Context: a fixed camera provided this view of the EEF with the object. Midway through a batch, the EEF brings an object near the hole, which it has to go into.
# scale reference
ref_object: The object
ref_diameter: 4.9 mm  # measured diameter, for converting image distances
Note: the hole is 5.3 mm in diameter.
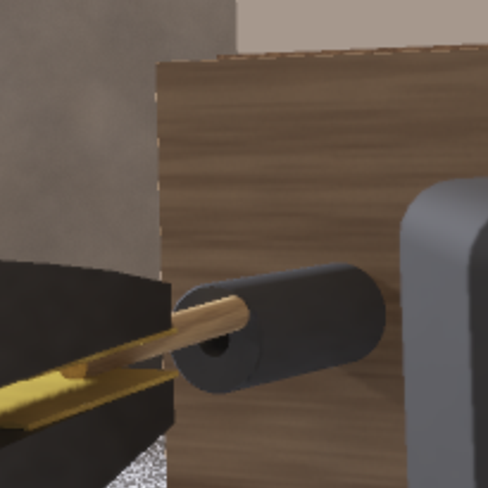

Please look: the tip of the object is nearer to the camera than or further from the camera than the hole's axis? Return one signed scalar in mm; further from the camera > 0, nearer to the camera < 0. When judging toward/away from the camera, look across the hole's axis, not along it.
-4
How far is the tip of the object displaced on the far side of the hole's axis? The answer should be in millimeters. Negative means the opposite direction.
-4
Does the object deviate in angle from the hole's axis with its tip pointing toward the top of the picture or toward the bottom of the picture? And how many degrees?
Up, 3.4 degrees
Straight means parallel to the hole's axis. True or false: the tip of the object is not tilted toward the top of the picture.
False
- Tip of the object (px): (234, 313)
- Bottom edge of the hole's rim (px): (217, 356)
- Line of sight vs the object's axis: 32.8 degrees
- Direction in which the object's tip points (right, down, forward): [0.57, -0.13, 0.81]
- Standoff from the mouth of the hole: 0 mm
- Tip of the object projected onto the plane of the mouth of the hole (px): (235, 313)
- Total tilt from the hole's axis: 3.7 degrees
